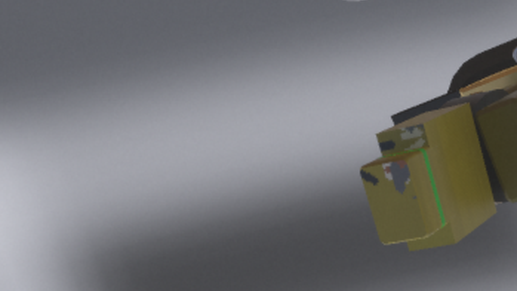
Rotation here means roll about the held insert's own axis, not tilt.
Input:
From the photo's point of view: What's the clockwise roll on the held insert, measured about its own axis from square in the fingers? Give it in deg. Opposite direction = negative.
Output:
8
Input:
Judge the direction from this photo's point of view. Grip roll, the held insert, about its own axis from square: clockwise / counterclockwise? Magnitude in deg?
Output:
clockwise, 8°
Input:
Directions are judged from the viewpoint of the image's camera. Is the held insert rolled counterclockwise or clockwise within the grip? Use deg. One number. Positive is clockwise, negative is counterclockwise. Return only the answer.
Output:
8
